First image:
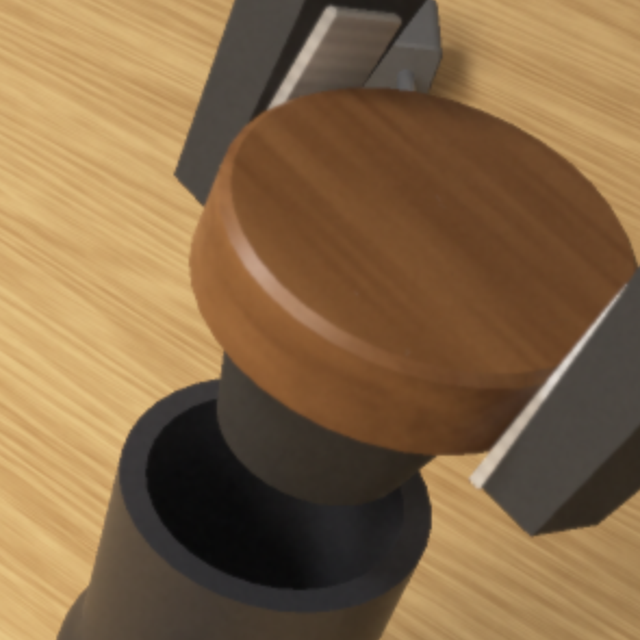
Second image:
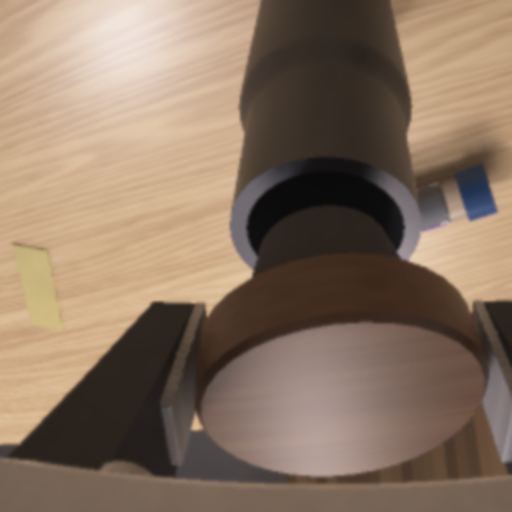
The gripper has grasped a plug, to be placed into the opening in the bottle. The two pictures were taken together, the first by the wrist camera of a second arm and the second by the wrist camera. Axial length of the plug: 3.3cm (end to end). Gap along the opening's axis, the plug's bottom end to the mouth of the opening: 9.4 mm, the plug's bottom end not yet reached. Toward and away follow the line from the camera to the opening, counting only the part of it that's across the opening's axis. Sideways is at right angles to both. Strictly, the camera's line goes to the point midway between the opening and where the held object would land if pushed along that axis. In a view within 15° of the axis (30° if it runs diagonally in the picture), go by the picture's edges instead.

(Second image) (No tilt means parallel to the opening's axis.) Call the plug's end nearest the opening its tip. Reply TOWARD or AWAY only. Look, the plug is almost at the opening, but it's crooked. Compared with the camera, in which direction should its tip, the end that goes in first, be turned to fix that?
TOWARD

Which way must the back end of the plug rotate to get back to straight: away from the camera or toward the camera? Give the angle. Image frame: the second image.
Away from the camera, 3°

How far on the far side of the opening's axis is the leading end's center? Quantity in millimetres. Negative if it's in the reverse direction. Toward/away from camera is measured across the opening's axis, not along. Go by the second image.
-3.4

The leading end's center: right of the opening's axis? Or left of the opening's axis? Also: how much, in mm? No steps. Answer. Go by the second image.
left, 0.2 mm

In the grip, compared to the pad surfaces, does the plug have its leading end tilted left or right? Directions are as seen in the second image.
left

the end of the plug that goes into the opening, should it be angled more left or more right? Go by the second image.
right

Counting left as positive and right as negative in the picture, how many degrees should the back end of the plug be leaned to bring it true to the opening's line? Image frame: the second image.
5°
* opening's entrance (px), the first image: (273, 487)
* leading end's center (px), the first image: (315, 425)
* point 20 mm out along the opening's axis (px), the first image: (315, 372)
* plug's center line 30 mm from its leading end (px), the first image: (418, 241)
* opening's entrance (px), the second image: (325, 233)
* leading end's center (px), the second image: (324, 256)
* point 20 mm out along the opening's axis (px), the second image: (325, 314)
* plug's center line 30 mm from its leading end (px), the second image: (342, 396)
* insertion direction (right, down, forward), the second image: [0.00, -0.59, 0.80]
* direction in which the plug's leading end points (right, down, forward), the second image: [-0.09, -0.55, 0.83]
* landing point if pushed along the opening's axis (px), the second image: (324, 220)
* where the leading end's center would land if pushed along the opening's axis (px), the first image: (295, 477)

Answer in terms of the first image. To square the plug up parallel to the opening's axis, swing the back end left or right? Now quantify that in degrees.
left, 6°
